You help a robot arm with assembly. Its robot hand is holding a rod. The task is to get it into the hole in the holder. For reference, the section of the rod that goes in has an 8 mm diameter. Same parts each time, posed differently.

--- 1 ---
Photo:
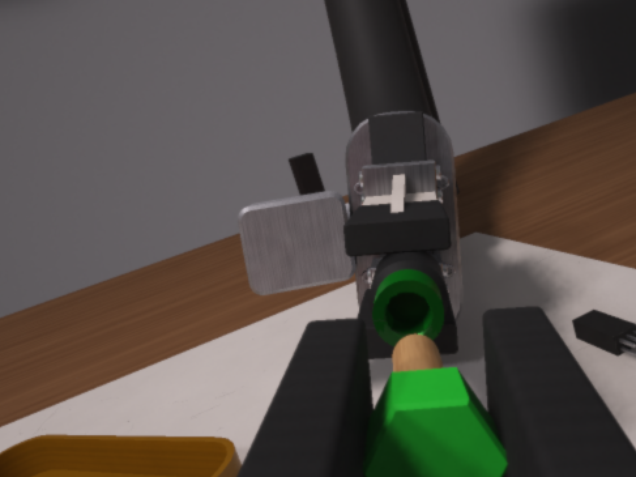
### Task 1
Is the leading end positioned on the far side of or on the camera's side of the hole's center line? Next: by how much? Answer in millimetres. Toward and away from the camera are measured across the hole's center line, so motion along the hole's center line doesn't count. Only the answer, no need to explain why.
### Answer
3.3 mm to the far side

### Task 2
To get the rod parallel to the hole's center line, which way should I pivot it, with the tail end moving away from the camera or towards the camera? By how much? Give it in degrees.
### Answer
5° away

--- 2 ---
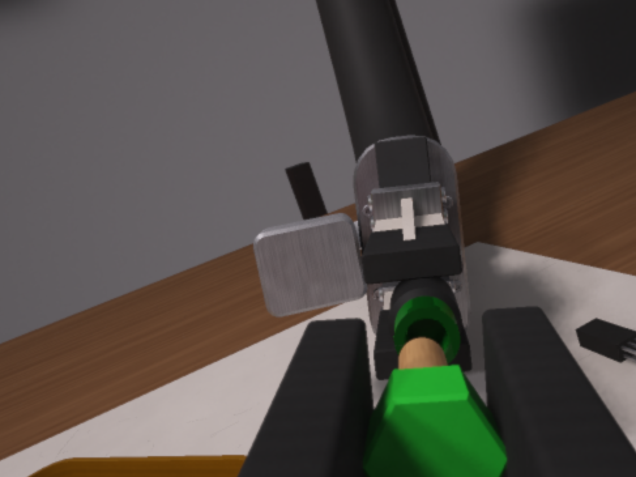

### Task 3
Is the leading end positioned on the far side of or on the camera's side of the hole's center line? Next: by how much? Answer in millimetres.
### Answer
4.1 mm to the camera's side

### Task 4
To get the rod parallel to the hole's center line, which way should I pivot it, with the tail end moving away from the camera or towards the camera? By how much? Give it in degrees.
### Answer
6° away

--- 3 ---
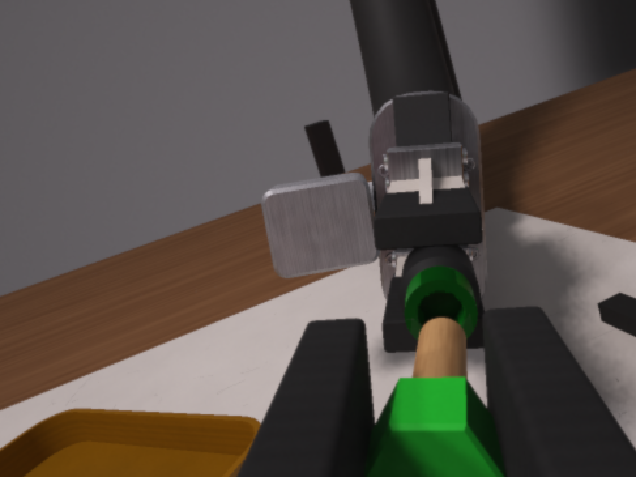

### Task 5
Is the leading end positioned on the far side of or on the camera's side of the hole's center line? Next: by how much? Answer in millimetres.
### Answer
0.1 mm to the far side

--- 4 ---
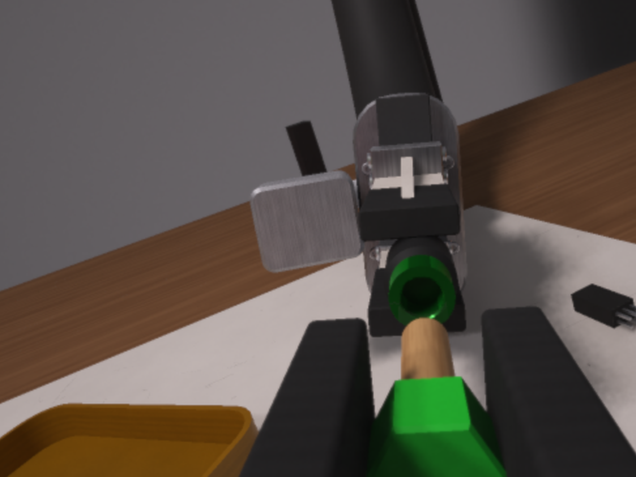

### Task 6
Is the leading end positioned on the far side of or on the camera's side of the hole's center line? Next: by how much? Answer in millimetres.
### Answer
0.0 mm

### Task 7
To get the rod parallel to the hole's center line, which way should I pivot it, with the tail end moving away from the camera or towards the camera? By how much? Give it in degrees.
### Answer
0°
